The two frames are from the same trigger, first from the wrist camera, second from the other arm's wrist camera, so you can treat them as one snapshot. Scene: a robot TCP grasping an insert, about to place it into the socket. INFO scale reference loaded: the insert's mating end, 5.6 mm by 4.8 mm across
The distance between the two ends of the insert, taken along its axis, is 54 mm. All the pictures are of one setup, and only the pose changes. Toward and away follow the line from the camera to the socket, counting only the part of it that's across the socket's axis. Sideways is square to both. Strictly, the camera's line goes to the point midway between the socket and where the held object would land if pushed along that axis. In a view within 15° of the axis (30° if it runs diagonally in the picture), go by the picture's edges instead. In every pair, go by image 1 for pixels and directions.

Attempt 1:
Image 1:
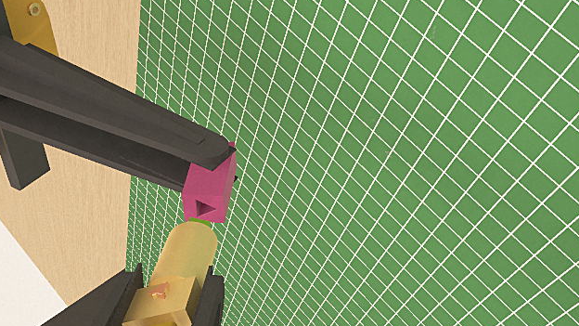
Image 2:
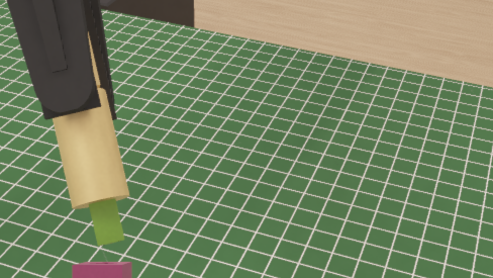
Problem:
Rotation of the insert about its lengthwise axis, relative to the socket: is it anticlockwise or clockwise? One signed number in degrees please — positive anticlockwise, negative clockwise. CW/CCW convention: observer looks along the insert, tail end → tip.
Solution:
+17.8

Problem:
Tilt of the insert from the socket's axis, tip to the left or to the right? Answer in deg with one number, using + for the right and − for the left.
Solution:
+2.8

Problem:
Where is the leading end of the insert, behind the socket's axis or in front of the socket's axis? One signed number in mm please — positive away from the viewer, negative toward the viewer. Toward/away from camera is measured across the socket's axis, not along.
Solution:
+1.7

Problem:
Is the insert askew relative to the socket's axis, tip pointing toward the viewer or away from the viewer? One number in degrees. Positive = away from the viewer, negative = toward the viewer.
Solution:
+13.1

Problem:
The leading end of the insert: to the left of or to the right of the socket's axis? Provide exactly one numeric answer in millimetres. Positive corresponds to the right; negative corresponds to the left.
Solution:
-0.1

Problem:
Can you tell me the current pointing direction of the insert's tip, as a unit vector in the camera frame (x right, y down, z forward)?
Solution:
[0.01, -0.40, 0.92]

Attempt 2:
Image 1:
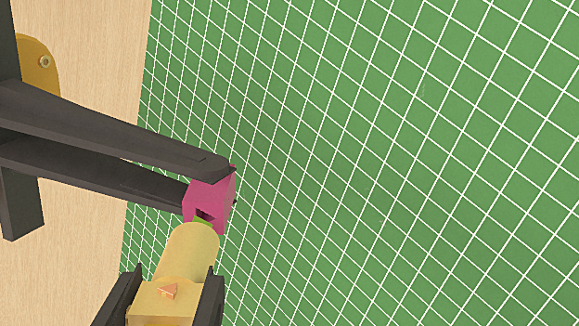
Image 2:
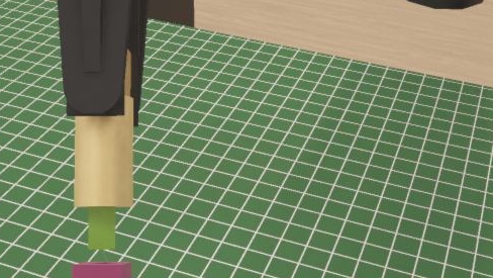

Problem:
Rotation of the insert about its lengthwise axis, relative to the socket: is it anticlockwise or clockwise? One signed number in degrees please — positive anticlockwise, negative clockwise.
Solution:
0.0

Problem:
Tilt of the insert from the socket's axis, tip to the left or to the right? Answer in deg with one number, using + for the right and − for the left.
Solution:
0.0

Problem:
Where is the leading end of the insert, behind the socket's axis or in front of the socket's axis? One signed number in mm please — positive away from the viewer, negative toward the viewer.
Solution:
0.0

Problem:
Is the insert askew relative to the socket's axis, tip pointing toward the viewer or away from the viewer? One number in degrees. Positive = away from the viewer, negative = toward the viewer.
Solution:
0.0

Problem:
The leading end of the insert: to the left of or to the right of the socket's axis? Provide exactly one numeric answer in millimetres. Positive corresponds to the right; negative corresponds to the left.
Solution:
0.0

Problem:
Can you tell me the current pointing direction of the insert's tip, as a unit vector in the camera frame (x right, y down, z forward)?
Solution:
[0.01, -0.40, 0.92]

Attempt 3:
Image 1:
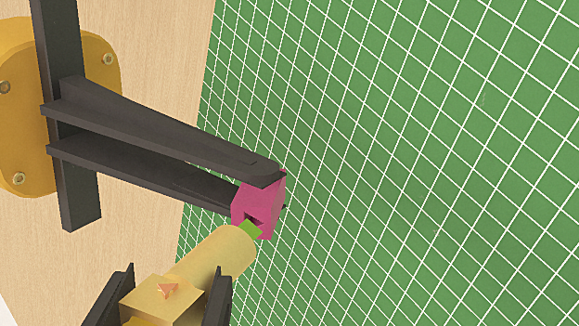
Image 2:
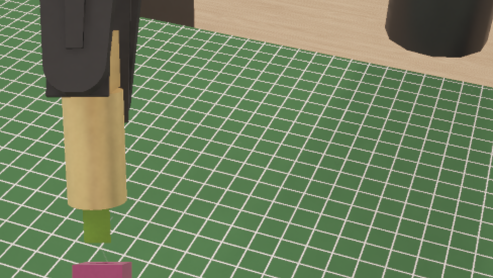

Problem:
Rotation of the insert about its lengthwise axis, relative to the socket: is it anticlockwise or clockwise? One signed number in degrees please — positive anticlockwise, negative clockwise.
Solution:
0.0

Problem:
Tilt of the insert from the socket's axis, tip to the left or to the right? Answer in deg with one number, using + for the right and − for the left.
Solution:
+17.2

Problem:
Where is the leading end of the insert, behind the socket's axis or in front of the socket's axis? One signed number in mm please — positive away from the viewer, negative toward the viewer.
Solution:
-1.6

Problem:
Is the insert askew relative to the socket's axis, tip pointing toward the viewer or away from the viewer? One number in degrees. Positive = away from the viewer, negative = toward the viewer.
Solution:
-7.5

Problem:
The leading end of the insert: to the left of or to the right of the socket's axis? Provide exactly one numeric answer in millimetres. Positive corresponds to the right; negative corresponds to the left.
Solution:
+1.0

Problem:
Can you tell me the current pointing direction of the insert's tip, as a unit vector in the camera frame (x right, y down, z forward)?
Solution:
[0.43, -0.37, 0.83]
